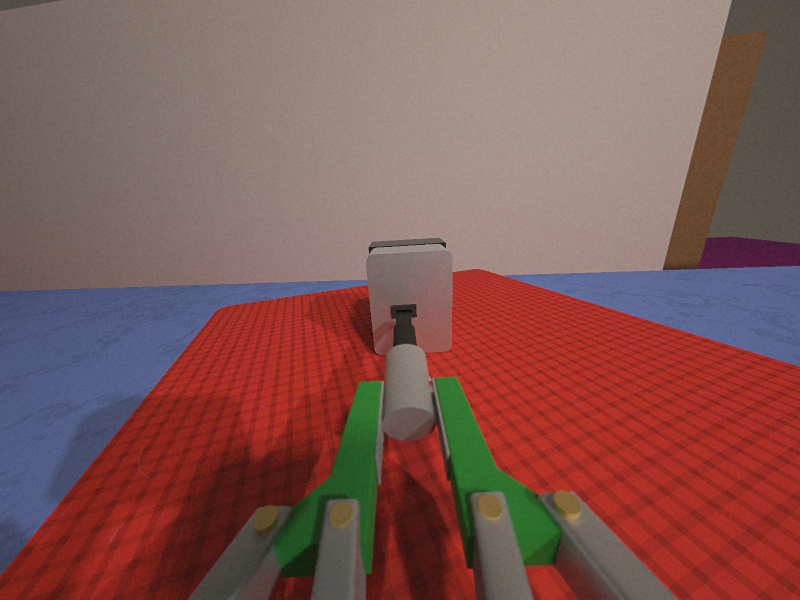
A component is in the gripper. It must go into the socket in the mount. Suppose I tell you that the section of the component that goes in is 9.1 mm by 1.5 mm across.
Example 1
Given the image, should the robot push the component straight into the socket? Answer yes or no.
Yes. It's lined up and straight, so guide it straight in.
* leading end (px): (403, 316)
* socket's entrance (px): (403, 311)
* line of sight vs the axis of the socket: 21°
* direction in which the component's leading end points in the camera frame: [-0.01, -0.32, 0.95]
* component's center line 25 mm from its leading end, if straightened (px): (404, 334)
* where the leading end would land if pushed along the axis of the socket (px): (403, 311)
